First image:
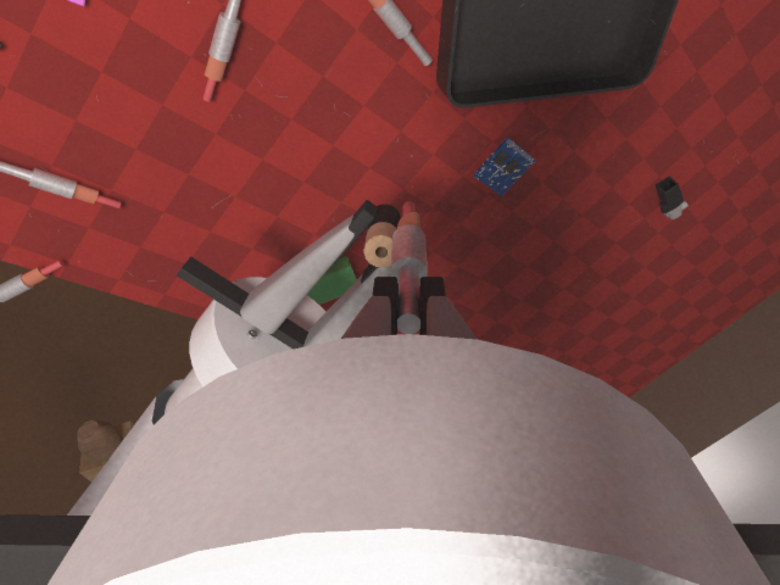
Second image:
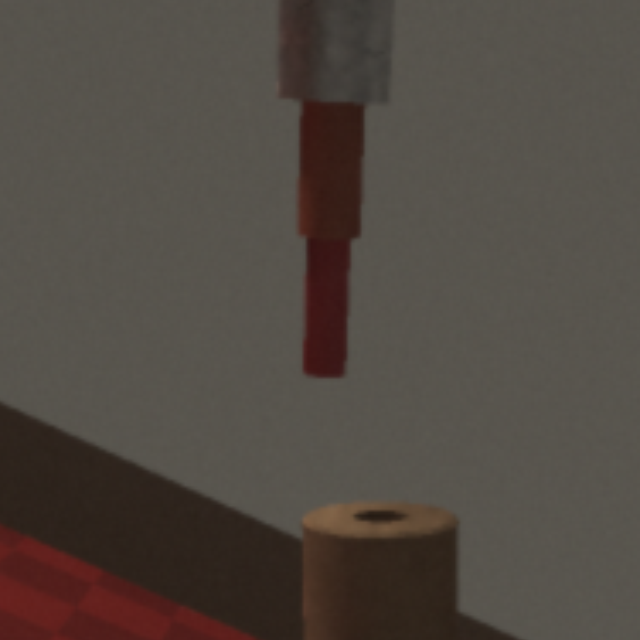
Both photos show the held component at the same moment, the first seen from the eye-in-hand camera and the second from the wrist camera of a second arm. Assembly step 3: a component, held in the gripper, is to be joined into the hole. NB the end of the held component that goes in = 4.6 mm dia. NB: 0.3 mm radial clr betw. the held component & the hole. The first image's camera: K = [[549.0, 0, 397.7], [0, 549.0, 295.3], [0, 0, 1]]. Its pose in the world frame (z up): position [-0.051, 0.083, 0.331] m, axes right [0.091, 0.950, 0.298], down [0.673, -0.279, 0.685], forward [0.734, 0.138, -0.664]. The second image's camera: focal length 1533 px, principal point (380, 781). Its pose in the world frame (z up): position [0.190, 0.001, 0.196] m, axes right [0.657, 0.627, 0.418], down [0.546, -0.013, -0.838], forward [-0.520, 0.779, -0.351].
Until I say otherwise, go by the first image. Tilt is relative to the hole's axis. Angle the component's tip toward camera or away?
away
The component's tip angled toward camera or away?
toward
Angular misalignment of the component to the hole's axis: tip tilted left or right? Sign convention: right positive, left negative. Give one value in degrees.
0
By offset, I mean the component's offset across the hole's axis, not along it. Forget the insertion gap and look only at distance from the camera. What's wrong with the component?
Too close to the camera.
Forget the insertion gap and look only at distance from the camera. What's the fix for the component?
Move it away from the camera.
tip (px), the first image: (408, 206)
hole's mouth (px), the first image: (381, 252)
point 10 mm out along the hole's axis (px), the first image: (380, 262)
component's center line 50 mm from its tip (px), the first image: (408, 276)
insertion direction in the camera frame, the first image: [0.02, -0.49, 0.87]
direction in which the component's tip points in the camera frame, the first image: [0.02, -0.55, 0.84]
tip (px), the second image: (324, 374)
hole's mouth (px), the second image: (380, 516)
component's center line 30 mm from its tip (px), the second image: (334, 62)
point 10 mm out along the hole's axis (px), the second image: (380, 406)
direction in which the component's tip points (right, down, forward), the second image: [-0.05, 0.91, 0.42]
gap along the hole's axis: 10.0 mm
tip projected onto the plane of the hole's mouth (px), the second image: (325, 468)
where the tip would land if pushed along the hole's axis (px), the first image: (408, 198)
